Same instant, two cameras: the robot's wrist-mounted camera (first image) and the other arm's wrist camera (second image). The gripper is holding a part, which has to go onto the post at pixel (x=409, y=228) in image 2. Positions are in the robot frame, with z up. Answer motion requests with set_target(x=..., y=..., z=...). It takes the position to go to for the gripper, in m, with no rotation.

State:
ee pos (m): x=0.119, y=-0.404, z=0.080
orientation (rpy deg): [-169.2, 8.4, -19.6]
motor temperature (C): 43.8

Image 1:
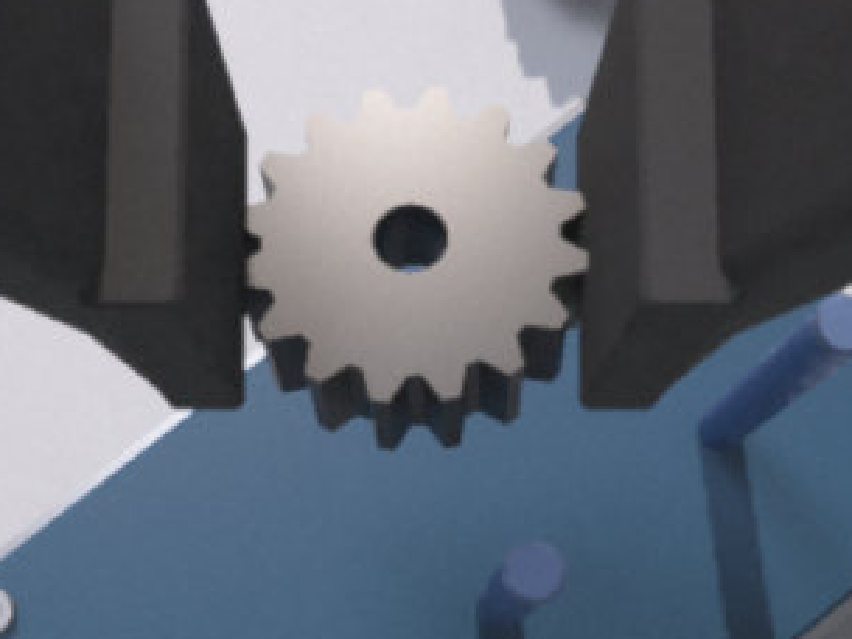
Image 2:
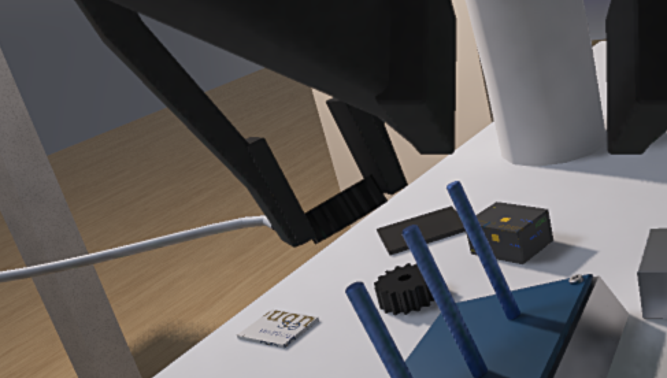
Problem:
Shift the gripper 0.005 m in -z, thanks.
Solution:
set_target(x=0.119, y=-0.404, z=0.075)
